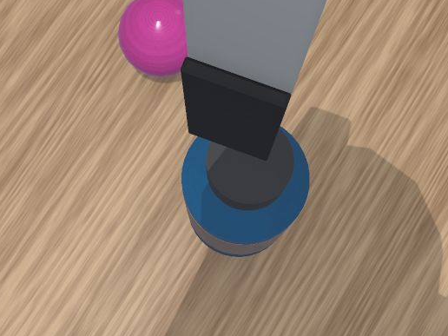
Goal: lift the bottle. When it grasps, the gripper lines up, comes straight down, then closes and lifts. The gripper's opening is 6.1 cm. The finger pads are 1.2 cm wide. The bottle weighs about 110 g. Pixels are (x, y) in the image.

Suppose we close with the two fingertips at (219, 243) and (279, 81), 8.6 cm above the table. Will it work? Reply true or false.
true
